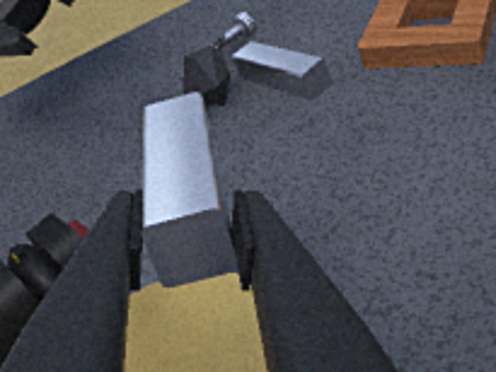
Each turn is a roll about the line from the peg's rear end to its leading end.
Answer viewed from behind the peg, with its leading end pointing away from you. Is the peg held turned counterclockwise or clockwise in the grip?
Counterclockwise

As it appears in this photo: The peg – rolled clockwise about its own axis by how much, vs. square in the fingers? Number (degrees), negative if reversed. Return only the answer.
-17

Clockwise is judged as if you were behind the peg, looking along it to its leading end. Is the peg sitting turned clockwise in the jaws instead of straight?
No

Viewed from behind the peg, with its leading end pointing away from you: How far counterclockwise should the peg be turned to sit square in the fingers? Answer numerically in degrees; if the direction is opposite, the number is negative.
-17
